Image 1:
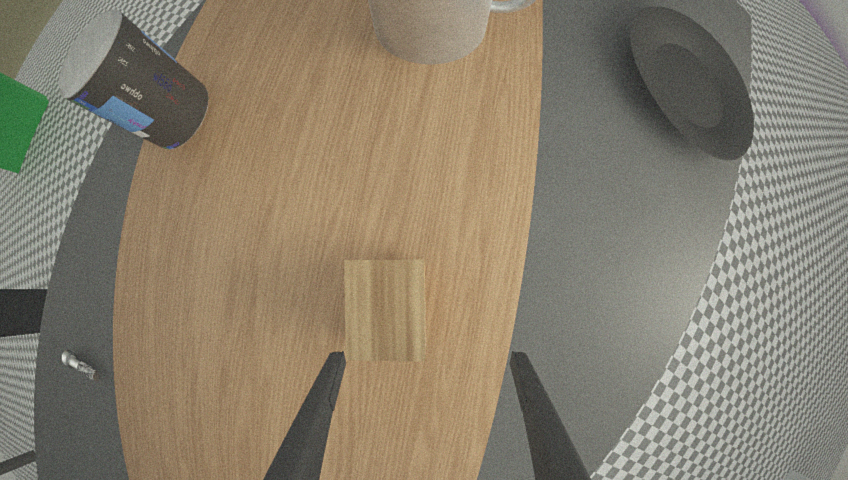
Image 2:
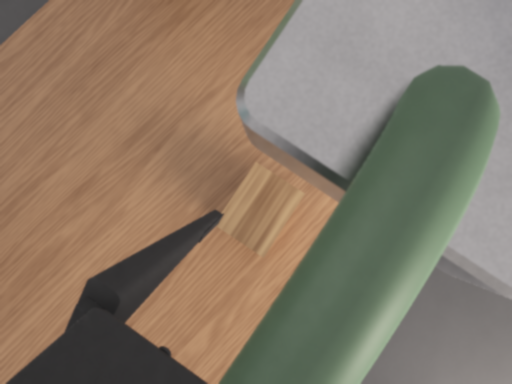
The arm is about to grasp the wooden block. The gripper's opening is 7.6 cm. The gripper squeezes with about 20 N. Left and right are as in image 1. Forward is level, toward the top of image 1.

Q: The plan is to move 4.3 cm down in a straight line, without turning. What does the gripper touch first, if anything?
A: The wooden block
